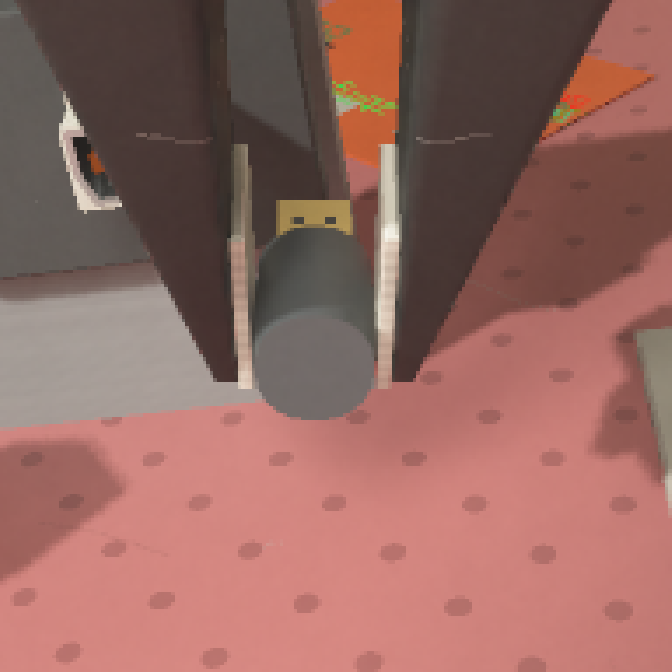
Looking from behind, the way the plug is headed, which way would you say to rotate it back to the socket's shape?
Counterclockwise.

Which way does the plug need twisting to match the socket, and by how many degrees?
Counterclockwise, 9°

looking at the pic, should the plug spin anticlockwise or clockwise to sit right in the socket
anticlockwise

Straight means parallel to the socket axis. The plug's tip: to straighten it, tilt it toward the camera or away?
Toward, by 4°.

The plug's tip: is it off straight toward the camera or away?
Away, by 4°.

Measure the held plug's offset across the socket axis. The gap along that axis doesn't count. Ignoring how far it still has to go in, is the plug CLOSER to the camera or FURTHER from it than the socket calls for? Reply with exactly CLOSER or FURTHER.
FURTHER

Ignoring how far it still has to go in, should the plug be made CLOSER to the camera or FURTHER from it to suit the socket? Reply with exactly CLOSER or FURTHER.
CLOSER

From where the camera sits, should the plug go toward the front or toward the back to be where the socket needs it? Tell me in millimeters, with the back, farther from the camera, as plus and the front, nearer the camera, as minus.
-2.4 mm

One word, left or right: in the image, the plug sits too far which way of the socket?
right

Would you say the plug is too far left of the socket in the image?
No

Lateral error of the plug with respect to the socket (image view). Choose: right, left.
Right
